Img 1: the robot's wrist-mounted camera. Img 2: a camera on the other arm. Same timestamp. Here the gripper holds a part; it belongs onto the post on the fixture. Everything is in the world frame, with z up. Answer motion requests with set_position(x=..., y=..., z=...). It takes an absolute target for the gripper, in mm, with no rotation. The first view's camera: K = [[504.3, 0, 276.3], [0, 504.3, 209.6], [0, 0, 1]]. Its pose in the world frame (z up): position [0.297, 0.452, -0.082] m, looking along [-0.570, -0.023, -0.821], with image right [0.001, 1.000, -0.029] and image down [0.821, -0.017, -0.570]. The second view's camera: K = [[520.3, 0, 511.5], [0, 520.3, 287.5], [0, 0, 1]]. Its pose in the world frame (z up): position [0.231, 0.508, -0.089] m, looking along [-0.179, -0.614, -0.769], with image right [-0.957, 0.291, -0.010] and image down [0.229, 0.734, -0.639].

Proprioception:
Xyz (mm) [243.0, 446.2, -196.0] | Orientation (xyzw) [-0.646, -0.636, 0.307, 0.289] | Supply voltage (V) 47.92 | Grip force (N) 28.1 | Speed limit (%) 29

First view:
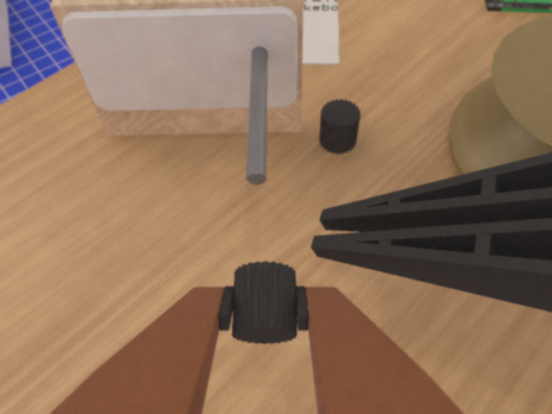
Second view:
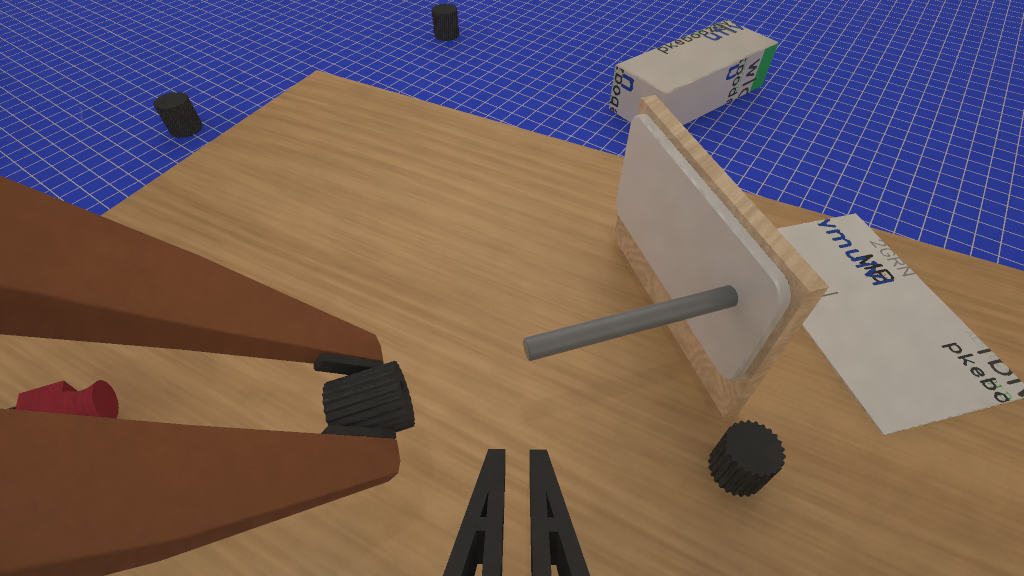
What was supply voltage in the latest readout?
47.92 V
